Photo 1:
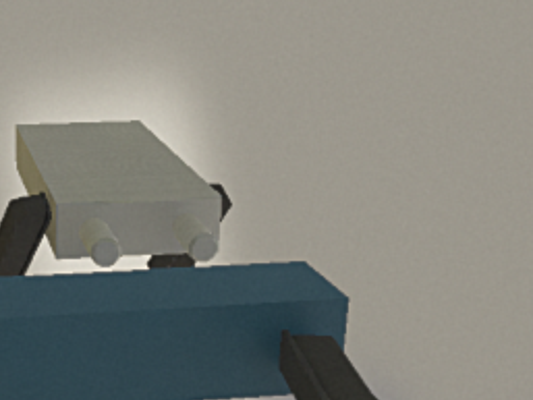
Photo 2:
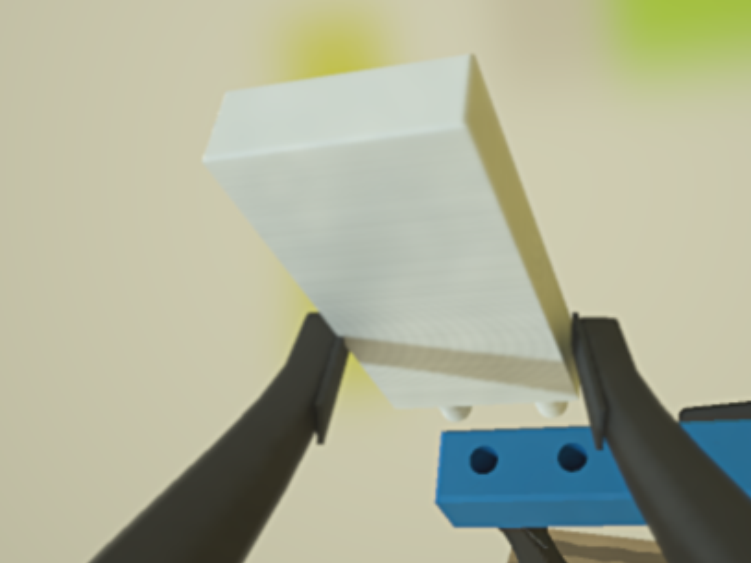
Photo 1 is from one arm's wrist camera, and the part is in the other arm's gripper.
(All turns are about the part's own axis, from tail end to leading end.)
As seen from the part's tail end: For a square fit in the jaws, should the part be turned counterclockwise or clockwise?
counterclockwise

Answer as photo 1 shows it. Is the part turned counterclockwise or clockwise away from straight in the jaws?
counterclockwise

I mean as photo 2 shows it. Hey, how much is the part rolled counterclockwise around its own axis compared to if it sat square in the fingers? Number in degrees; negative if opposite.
-4

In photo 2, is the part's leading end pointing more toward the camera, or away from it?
away

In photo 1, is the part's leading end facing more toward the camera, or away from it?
toward

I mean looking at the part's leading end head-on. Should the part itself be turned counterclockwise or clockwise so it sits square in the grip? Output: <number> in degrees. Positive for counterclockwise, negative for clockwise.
-4
